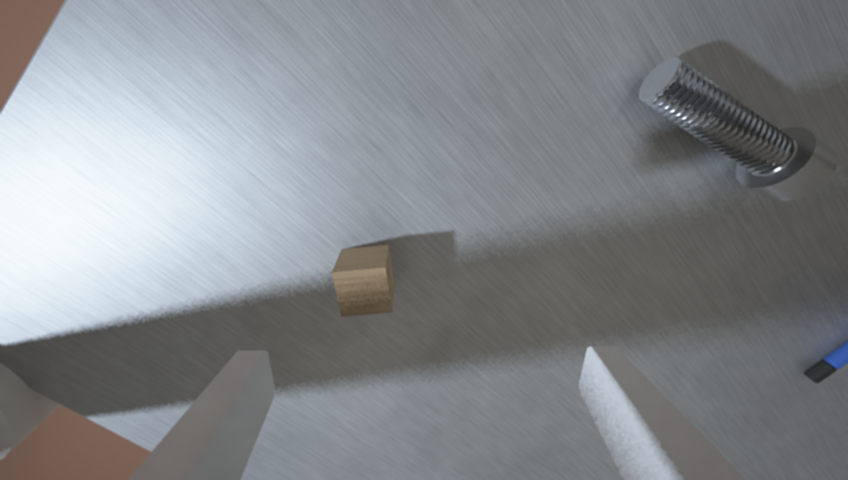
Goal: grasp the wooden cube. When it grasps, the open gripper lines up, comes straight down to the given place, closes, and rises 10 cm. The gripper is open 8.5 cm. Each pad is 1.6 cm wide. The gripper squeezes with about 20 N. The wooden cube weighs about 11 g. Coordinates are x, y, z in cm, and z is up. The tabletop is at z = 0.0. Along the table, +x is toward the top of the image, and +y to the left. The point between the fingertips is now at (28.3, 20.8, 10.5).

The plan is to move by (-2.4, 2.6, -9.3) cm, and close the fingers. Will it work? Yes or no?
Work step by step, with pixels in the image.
Open fingertips: (291, 277) and (452, 276)
Their height above the table: 1.2 cm
Way in: clear.
The fingers overlap it by 1.4 cm from their tips.
Width at the pads: 2.6 cm
Once gripped, the pads press on it head-on.
Weight: about 11 g
Center of mass: (365, 279), 0.1 cm horizontally from the middle of where it's gripped
The pads can hold that.
Answer: Yes

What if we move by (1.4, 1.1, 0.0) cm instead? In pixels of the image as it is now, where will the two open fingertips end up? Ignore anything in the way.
(216, 328) and (548, 325)

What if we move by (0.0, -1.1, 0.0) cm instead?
(313, 369) and (622, 365)
